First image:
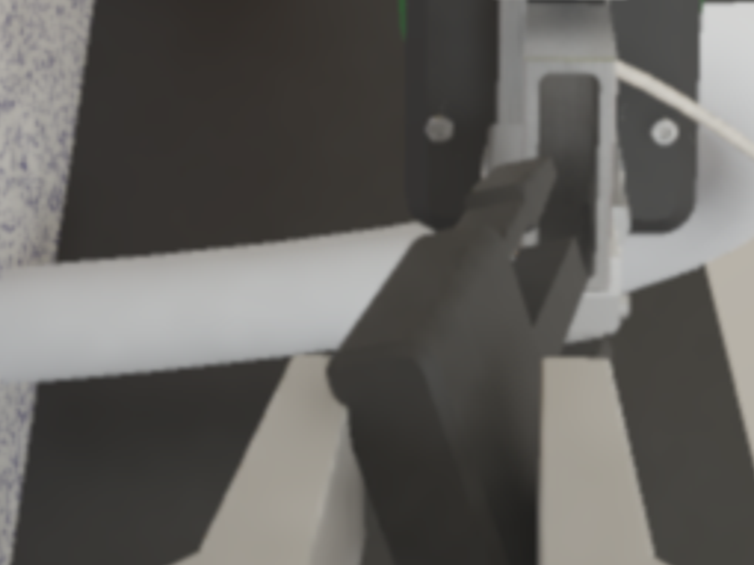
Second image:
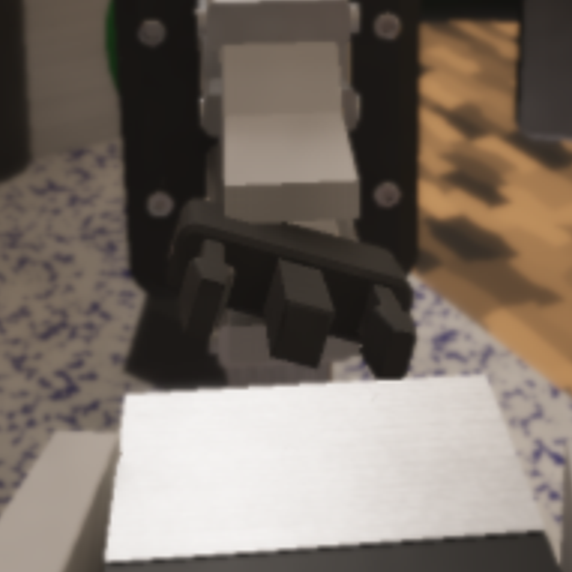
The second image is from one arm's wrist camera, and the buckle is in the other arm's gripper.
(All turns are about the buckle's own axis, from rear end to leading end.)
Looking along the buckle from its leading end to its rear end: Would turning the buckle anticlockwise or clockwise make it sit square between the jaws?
Anticlockwise
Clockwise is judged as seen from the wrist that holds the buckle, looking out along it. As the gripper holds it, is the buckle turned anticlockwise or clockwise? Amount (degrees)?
Anticlockwise, 18°
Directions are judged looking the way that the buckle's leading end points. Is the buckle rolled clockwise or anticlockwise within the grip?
Anticlockwise
